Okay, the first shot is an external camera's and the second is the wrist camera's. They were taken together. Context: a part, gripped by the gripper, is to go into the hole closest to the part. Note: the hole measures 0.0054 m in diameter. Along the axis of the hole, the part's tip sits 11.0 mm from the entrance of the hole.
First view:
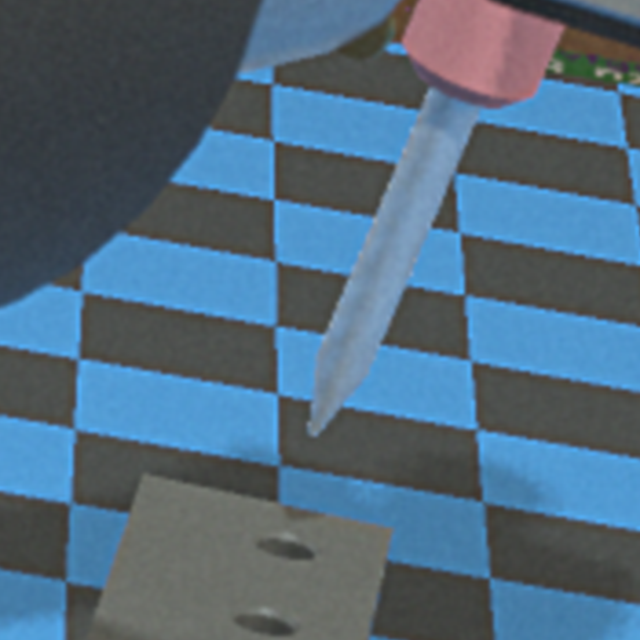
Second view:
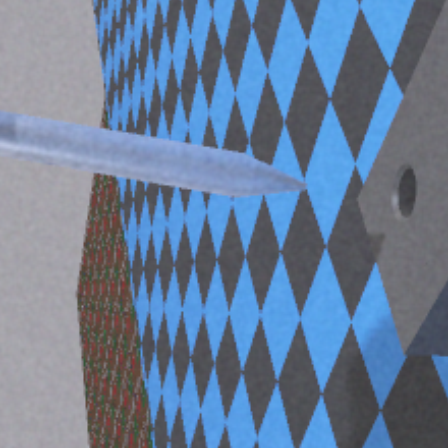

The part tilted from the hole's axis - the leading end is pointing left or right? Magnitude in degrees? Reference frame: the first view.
Left, 10.4°

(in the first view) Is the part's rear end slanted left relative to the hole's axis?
No

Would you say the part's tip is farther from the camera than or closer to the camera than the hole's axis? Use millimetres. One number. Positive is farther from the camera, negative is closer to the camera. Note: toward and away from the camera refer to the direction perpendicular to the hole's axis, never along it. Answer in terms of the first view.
0
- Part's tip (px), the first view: (312, 434)
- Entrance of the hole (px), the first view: (286, 545)
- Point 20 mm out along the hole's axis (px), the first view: (329, 341)
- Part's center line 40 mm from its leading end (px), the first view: (479, 41)
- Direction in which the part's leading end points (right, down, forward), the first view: [-0.34, 0.87, 0.36]
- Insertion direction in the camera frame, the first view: [-0.16, 0.92, 0.35]
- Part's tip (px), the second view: (306, 186)
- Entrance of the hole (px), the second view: (403, 192)
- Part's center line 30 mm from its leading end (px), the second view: (32, 139)
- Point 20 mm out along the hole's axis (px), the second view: (224, 185)
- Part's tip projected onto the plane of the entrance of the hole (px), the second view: (403, 191)
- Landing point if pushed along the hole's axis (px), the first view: (288, 546)

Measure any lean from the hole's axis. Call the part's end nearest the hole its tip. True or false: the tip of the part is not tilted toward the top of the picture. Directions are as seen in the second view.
True

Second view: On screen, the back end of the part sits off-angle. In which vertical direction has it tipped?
Up

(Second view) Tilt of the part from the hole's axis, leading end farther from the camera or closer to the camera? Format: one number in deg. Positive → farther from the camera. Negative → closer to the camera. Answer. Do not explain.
-7.3

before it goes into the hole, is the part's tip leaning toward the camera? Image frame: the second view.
yes
